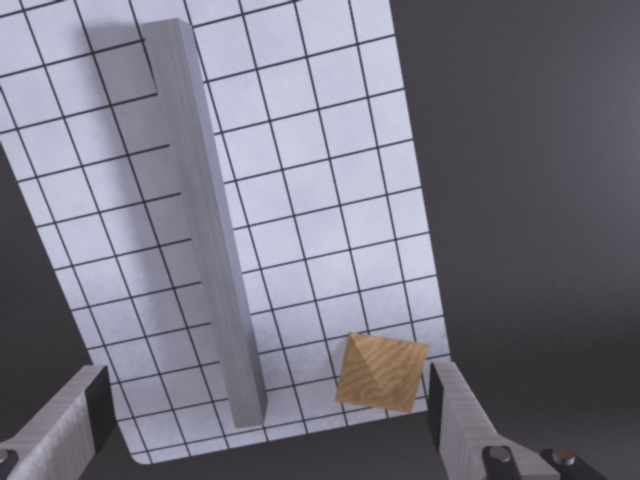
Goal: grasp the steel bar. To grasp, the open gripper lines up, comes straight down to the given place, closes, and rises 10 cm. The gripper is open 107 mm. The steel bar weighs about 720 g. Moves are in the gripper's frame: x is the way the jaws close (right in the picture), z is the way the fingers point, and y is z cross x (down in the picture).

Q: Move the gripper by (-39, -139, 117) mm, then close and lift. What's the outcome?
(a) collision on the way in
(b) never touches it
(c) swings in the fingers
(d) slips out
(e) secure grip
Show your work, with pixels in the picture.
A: Open fingertips: (96, 12) and (312, 9)
Their height above the table: 6 mm
Way in: clear.
The fingers overlap it by 17 mm from their tips.
Width at the pads: 17 mm
Once gripped, the pads press on it head-on.
Weight: about 720 g
Center of mass: (215, 242), 111 mm horizontally from the middle of where it's gripped
That's more twist than the pads can resist.
Answer: c
